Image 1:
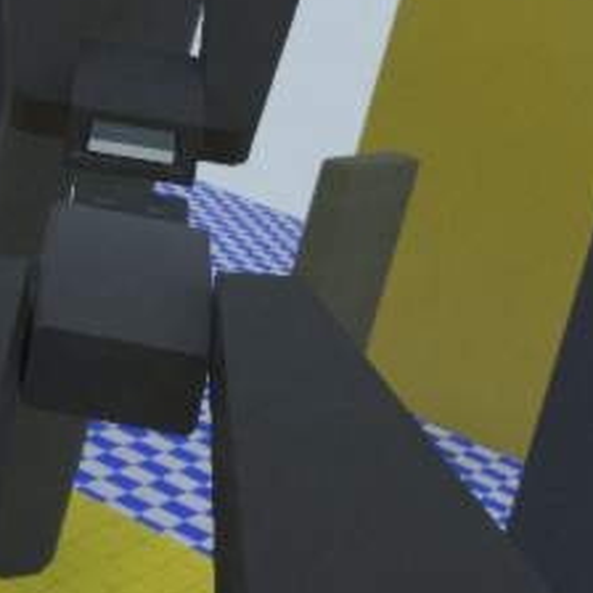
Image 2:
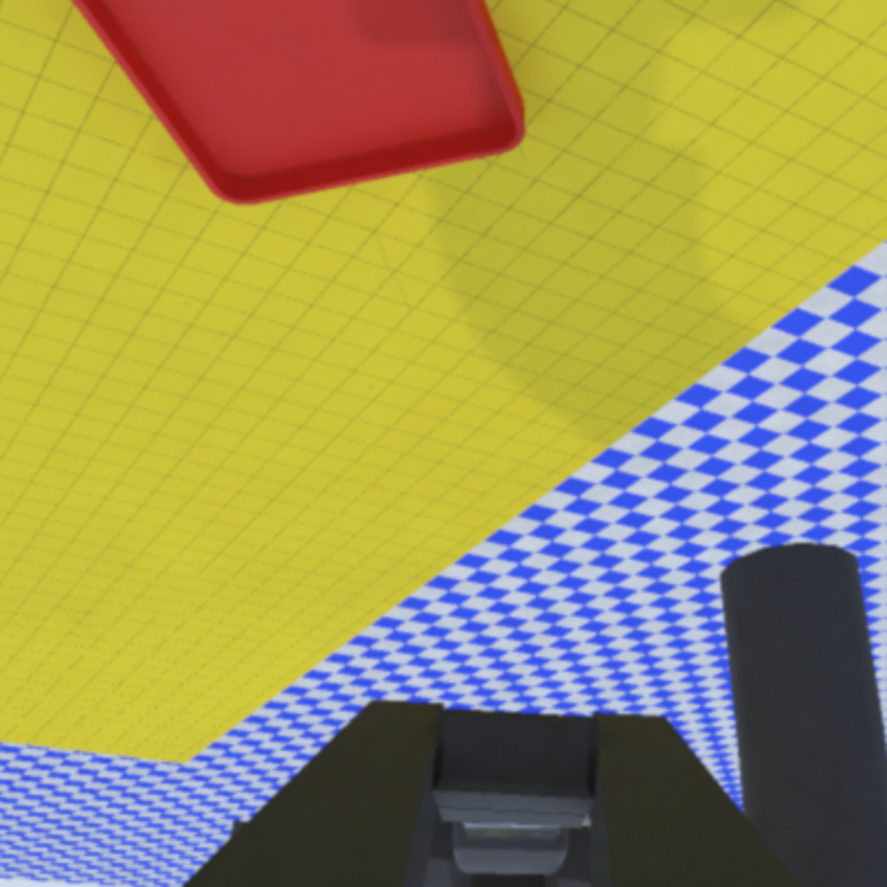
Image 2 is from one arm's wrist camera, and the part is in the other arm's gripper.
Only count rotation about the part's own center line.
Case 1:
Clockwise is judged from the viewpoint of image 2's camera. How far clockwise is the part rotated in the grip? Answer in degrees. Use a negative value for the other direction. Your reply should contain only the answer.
-7
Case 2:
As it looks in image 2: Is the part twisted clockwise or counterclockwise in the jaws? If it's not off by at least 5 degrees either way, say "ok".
Counterclockwise
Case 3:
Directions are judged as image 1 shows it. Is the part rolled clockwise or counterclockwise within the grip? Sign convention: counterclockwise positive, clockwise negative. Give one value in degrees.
-7
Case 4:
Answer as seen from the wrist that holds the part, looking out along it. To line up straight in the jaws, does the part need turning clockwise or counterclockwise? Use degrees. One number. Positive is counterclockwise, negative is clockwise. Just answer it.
7
